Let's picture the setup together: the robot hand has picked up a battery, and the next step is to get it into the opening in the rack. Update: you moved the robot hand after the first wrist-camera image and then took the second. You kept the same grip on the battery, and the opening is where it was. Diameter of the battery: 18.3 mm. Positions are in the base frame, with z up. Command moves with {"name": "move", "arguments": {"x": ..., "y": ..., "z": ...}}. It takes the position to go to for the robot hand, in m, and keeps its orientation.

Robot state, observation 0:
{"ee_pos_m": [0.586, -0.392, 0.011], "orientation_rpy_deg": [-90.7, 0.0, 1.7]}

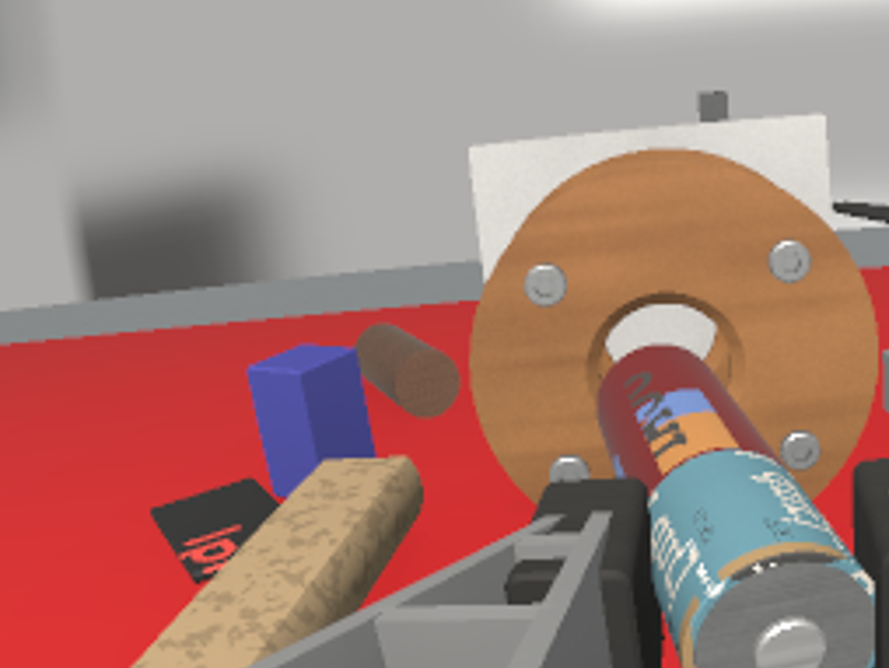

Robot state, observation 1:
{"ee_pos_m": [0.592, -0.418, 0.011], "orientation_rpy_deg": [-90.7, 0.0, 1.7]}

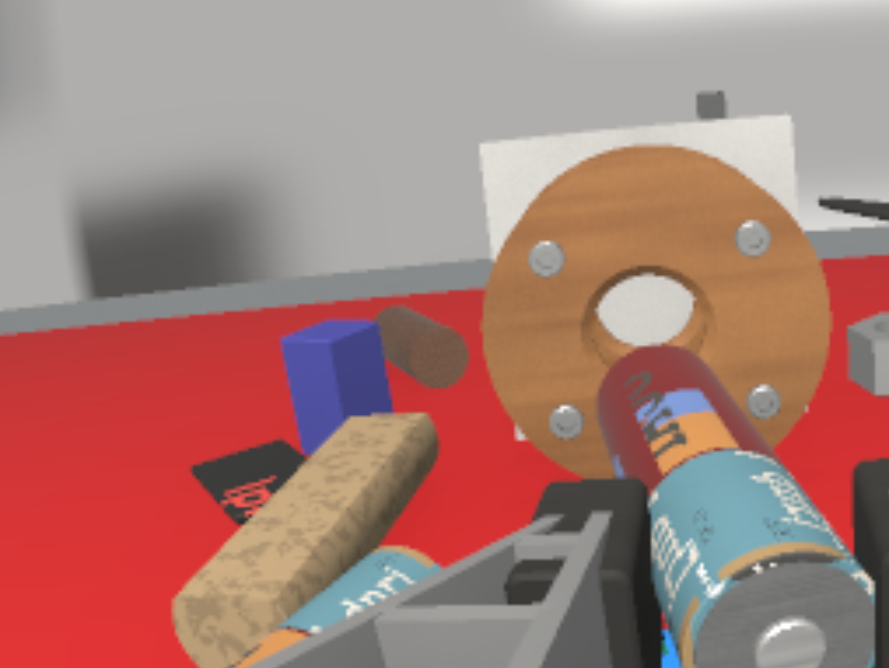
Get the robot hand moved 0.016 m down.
{"name": "move", "arguments": {"x": 0.592, "y": -0.418, "z": -0.005}}
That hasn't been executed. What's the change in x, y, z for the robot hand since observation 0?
[0.006, -0.026, 0.000]
